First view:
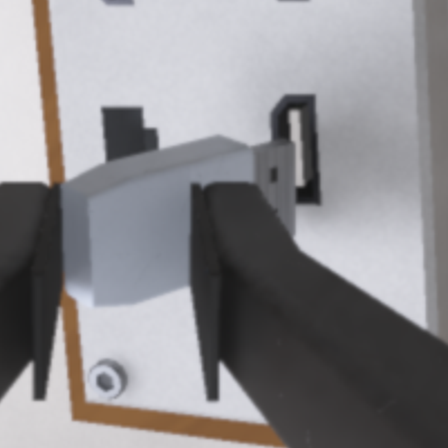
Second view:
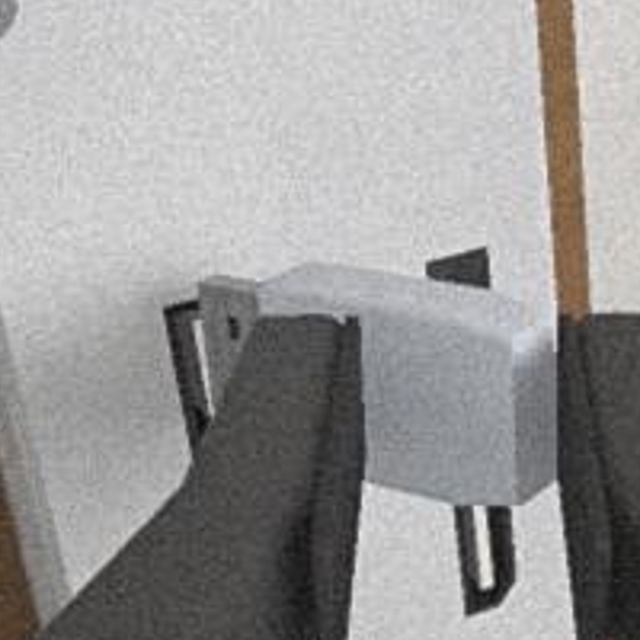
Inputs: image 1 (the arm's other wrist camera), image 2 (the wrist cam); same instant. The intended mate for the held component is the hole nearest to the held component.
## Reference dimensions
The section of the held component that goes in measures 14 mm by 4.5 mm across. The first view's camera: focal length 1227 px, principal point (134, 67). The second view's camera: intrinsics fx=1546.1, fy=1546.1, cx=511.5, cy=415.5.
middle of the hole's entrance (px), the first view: (295, 149)
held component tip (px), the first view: (286, 185)
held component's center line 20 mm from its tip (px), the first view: (173, 217)
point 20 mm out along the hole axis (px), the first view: (249, 187)
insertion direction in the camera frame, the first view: [0.41, -0.19, 0.89]
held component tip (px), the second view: (219, 344)
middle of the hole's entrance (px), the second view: (211, 375)
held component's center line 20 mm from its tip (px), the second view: (388, 380)
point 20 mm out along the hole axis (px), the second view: (277, 458)
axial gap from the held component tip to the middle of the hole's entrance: 3.2 mm
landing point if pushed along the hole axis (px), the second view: (209, 333)
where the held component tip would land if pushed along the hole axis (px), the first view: (293, 179)
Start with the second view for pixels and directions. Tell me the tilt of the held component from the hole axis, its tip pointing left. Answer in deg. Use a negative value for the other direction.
31
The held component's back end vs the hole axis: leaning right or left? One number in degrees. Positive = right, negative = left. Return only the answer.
31
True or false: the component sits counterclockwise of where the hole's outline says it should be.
False.
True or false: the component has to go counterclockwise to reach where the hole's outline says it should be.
True.
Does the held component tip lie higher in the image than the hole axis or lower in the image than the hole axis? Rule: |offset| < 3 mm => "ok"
higher
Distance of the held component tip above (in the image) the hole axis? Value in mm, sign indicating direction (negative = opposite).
4.5
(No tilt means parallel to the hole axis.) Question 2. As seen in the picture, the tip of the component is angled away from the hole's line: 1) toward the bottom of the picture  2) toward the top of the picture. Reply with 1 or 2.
1
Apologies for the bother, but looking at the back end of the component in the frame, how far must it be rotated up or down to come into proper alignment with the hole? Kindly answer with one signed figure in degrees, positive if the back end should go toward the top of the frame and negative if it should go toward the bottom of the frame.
-3°
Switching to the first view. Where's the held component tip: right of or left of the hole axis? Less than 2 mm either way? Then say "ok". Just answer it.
ok
